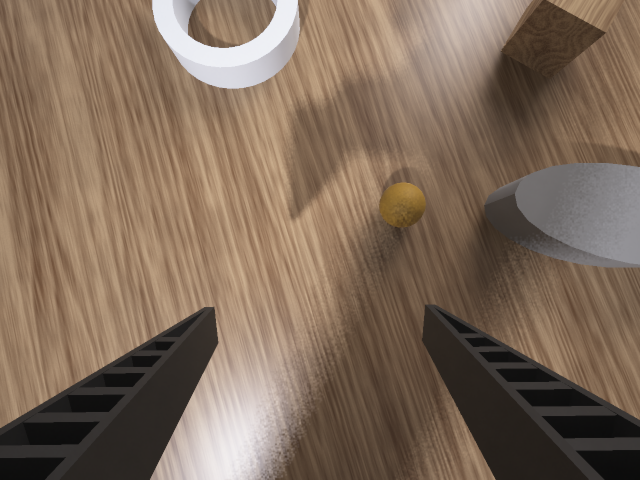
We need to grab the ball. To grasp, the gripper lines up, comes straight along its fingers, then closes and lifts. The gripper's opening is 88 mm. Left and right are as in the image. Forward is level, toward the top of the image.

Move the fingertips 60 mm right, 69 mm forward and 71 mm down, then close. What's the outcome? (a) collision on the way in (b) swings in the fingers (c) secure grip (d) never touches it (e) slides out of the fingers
c
